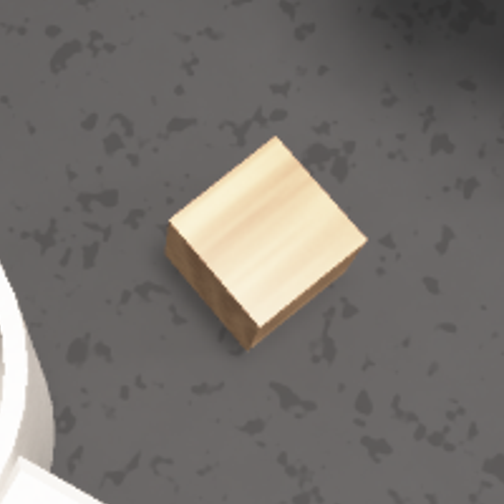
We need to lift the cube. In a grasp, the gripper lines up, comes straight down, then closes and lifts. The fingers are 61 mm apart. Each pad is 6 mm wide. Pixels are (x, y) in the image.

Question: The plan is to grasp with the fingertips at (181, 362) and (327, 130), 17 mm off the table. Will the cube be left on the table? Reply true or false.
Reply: false
